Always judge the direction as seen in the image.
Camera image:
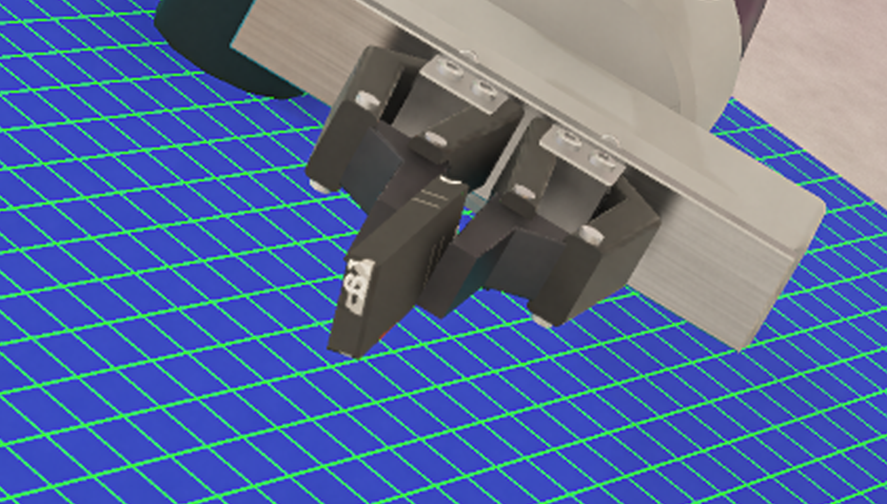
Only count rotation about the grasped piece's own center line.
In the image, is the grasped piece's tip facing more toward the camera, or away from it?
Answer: Toward
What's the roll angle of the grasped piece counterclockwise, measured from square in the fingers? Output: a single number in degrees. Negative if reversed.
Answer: +15
